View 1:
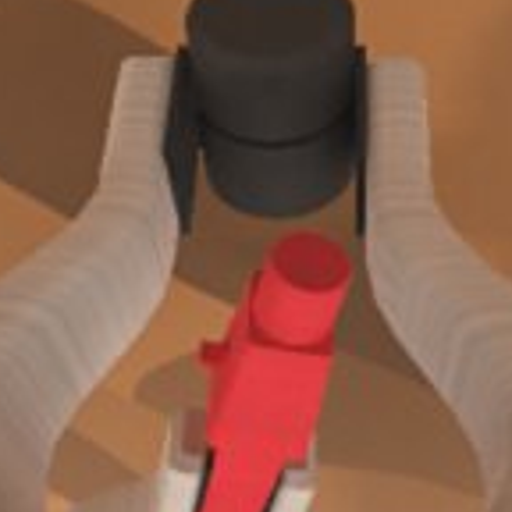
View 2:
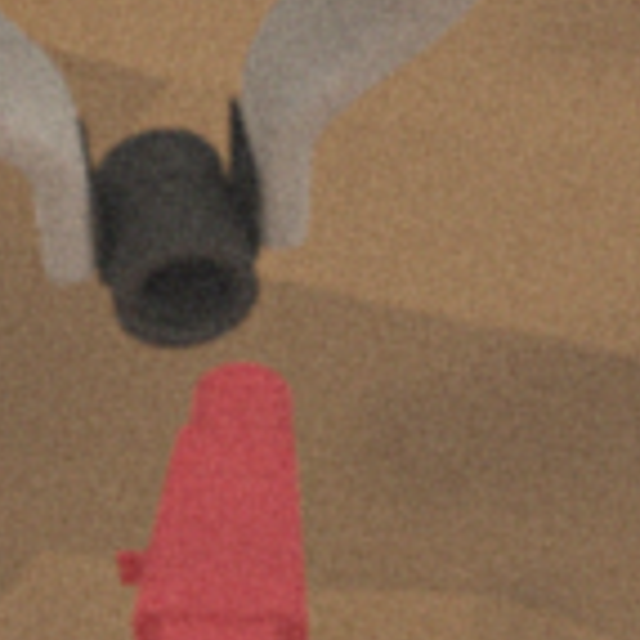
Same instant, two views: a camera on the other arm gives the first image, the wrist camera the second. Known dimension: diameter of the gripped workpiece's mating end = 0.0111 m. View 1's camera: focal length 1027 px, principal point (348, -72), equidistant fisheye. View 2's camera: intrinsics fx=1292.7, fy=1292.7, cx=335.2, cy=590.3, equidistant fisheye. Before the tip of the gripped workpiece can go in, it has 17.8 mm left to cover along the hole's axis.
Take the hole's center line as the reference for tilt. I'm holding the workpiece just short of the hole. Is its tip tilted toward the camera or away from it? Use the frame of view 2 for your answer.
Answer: Away from the camera.

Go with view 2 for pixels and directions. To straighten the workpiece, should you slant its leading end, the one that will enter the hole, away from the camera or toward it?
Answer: toward

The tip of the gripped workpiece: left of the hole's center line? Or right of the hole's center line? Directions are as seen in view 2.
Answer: Right

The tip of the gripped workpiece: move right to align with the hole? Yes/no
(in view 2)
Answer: No

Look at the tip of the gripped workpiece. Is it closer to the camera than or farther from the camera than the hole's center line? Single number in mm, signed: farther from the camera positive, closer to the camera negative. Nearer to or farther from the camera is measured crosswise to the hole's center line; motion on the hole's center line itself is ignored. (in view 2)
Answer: -1

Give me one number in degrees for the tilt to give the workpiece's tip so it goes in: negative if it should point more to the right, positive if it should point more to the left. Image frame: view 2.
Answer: +13.5°

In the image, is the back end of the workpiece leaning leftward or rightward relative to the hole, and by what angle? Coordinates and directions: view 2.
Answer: Leftward, 13.5°
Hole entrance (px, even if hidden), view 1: (279, 163)
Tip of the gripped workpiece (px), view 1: (310, 261)
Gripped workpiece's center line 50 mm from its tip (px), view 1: (242, 449)
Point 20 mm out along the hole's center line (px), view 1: (287, 263)
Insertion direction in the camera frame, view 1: [0.00, -0.82, -0.57]
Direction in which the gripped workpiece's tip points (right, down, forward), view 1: [0.25, -0.84, -0.48]
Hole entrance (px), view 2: (187, 299)
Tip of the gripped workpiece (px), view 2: (243, 397)
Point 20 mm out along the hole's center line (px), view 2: (218, 424)
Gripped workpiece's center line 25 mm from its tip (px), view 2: (229, 577)
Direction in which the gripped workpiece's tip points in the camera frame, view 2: [0.01, -0.79, 0.61]
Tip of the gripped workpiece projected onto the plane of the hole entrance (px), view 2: (213, 287)
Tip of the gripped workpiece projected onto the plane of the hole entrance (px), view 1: (306, 172)

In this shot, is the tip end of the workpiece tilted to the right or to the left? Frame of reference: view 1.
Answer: It's tilted to the right.

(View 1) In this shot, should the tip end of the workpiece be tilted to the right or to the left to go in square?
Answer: It should be tilted to the left.

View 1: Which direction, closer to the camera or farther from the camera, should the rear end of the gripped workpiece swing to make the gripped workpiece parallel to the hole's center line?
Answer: Farther

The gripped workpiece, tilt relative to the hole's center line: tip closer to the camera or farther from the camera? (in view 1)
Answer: Farther
